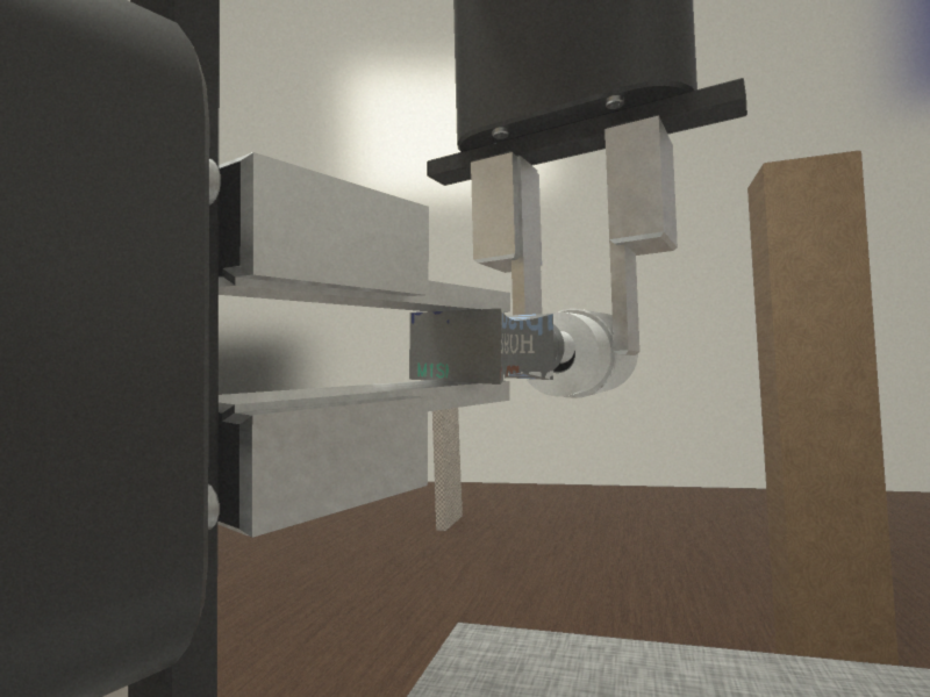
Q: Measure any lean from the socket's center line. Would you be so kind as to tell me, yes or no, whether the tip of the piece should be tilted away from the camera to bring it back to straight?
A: Yes

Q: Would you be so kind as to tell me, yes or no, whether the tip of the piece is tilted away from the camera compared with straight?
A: No

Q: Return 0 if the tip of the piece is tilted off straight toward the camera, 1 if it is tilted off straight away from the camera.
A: 0

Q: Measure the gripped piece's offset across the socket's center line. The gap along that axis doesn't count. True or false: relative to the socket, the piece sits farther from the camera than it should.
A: False

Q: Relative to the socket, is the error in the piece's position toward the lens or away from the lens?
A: Toward the lens

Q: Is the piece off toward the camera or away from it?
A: toward

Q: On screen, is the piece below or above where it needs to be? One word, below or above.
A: above

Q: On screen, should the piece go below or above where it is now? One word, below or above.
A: below
